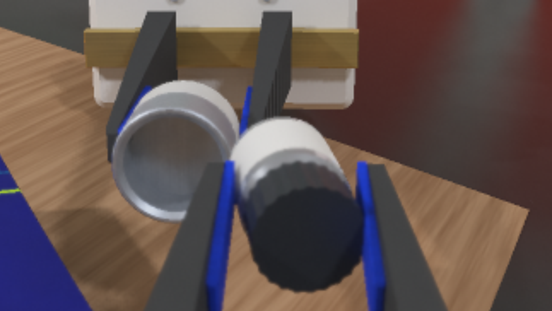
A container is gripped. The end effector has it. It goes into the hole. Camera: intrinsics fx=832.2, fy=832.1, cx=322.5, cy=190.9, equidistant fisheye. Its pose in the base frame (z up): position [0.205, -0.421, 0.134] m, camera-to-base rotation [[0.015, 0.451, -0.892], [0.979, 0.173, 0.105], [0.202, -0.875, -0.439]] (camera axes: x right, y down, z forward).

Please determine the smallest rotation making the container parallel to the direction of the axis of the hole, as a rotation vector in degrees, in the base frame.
[1, 1, -9]
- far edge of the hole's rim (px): (163, 212)
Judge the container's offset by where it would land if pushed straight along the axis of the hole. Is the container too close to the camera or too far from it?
Too close
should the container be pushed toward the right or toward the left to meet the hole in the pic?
toward the left
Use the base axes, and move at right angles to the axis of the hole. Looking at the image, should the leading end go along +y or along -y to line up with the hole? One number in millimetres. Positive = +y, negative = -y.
-22.8
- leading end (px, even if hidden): (278, 162)
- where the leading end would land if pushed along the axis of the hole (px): (279, 150)
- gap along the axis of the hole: 7.6 mm
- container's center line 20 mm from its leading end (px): (293, 199)
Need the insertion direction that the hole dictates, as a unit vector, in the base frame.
[-1.00, 0.00, -0.08]
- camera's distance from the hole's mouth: 18.6 cm
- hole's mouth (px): (172, 167)
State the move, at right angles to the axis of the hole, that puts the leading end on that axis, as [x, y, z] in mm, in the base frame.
[0.6, -22.8, -8.5]
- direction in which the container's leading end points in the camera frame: [-0.19, -0.39, 0.90]
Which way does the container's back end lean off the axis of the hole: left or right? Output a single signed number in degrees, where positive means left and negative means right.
-8.9
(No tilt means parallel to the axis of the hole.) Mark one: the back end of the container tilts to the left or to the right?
right
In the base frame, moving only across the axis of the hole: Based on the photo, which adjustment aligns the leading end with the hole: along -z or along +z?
-z
